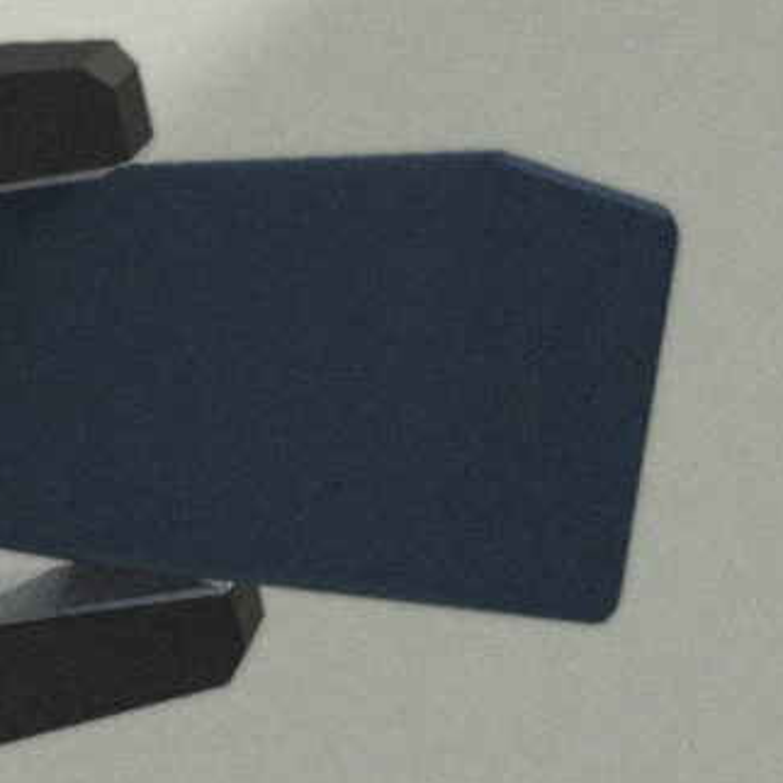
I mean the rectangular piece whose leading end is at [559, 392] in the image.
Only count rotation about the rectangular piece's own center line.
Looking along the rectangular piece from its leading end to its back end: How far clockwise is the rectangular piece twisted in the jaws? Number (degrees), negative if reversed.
31

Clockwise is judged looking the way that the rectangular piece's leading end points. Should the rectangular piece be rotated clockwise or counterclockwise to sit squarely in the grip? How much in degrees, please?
Clockwise, 31°

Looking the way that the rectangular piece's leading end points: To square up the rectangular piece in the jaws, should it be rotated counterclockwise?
No

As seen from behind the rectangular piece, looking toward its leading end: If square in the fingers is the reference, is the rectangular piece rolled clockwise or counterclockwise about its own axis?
Counterclockwise
